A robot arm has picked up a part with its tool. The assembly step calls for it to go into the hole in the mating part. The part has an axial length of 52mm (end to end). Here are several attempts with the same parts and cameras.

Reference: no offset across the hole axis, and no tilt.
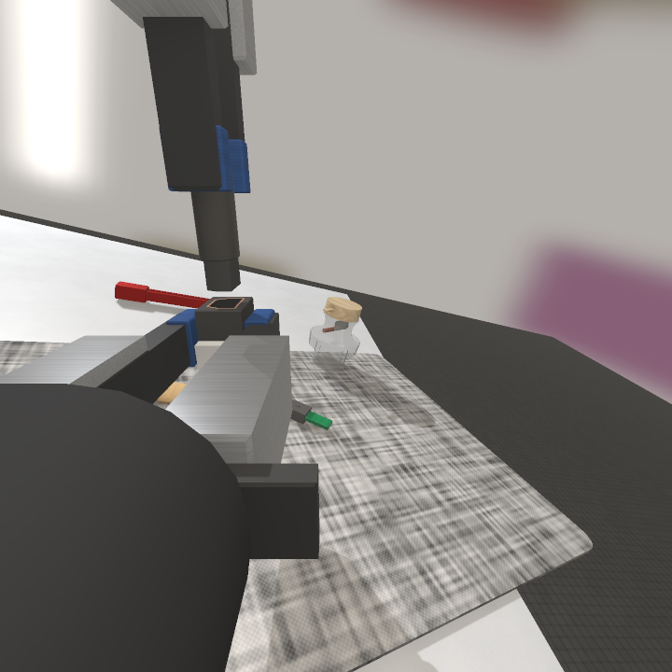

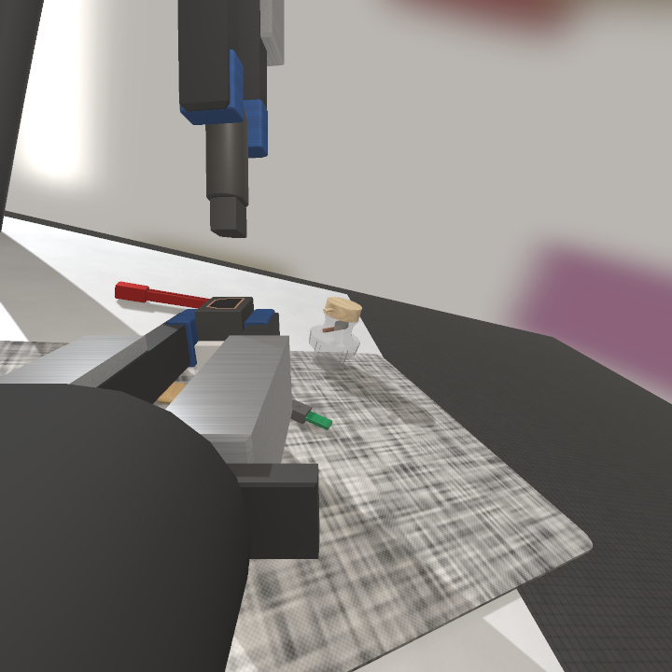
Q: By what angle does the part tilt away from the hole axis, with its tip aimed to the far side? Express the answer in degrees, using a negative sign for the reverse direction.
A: -16

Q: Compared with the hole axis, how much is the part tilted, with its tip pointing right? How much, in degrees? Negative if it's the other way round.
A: -6

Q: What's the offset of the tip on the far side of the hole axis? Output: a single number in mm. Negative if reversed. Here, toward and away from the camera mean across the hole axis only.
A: -2.2
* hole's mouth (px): [225, 303]
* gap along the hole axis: 30.3 mm

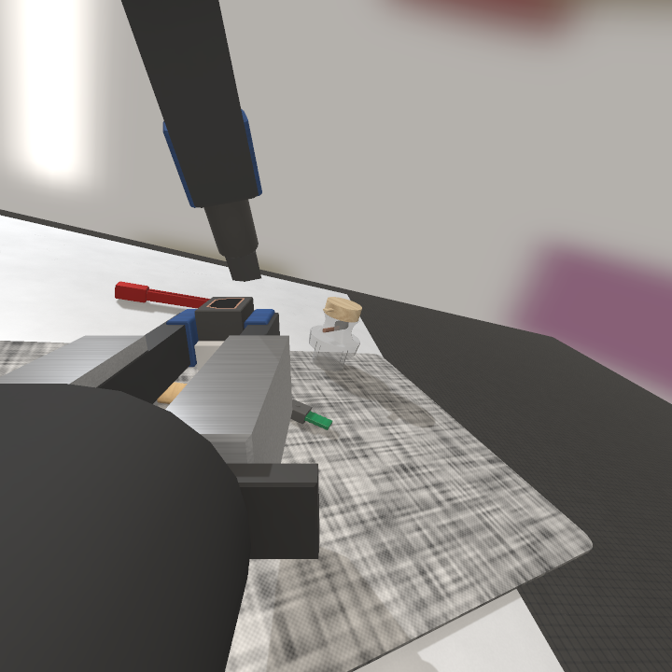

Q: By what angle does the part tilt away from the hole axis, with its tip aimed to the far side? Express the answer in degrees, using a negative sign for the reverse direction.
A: 27

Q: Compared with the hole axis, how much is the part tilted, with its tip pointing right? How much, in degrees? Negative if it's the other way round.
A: 9

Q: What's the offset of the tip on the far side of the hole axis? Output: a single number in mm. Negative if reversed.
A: -13.2
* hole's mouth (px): [225, 303]
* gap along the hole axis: 16.8 mm
